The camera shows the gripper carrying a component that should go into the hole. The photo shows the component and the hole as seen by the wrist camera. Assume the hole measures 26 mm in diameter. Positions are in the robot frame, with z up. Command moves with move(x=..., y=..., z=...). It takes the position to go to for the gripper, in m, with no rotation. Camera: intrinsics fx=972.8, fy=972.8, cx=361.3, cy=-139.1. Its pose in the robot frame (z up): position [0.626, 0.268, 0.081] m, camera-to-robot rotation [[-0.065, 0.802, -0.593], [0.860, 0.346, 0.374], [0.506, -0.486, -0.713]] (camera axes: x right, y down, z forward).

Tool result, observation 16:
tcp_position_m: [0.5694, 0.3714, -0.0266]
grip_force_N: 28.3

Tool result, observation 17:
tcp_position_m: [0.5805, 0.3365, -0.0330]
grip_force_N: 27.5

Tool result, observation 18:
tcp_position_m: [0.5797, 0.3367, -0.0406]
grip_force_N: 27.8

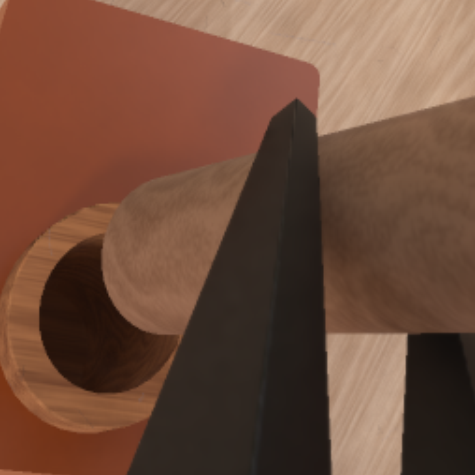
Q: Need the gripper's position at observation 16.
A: [0.5694, 0.3714, -0.0266]
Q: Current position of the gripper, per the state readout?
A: [0.5797, 0.3367, -0.0406]
